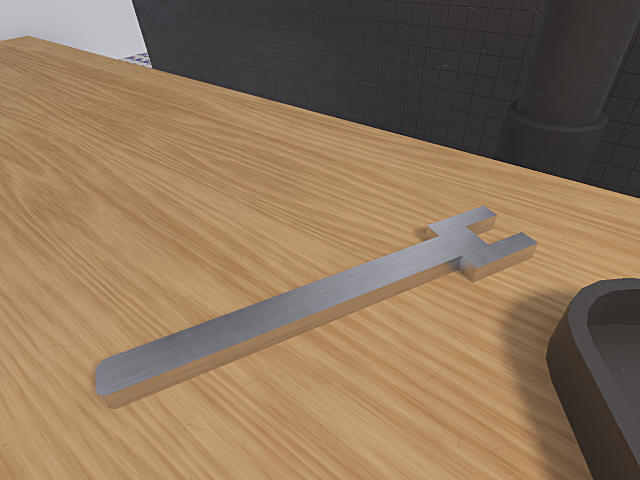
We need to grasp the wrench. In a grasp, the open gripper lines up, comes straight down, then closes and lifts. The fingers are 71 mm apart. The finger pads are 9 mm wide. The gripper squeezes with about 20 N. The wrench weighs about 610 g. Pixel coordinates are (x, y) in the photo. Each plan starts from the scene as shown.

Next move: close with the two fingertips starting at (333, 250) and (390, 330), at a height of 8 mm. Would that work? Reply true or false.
true

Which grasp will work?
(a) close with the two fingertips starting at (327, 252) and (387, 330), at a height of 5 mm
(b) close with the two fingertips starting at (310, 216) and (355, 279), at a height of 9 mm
(a)

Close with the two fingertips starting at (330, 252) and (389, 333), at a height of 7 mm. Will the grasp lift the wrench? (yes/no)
yes

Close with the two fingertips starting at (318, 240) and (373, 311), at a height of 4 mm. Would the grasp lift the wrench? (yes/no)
yes

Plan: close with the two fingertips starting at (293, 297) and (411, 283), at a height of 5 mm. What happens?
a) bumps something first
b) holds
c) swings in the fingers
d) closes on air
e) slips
a

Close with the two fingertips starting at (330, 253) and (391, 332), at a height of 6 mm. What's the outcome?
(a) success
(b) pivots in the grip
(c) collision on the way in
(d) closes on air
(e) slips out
a

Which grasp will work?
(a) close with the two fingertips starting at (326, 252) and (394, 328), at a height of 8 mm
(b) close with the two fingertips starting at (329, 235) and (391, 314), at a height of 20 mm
(a)
